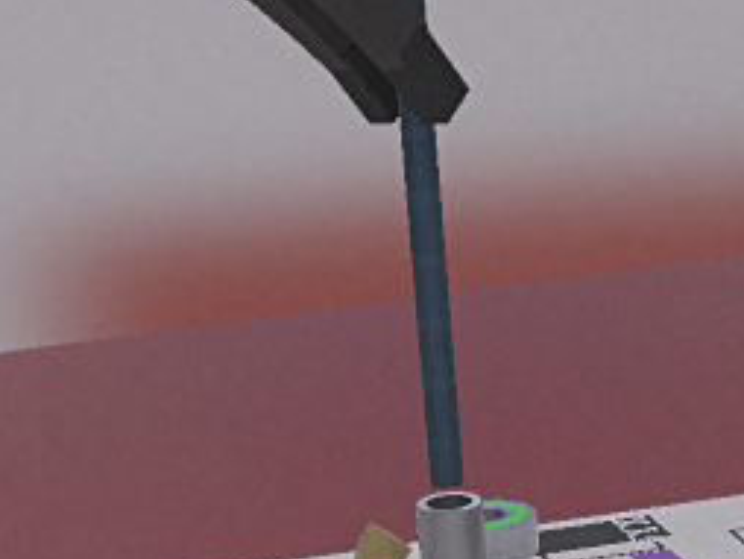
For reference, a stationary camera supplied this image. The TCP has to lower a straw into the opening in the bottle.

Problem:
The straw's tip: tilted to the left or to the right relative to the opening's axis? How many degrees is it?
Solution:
0°
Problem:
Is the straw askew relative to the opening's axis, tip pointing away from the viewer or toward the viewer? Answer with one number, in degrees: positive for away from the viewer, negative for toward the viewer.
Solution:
0
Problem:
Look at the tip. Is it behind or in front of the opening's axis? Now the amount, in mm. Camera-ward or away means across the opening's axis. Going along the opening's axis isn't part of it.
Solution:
Can't tell exactly from this view: somewhere between 2 mm in front and 8 mm behind. A closer look or another angle would help.
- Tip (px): x=447, y=483
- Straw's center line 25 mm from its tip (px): x=439, y=385
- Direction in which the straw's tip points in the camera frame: [0.10, 0.96, 0.24]
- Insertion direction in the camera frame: [0.10, 0.96, 0.24]
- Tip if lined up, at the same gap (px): x=447, y=483
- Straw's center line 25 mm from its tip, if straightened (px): x=439, y=385
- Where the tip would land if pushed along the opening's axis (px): x=449, y=501
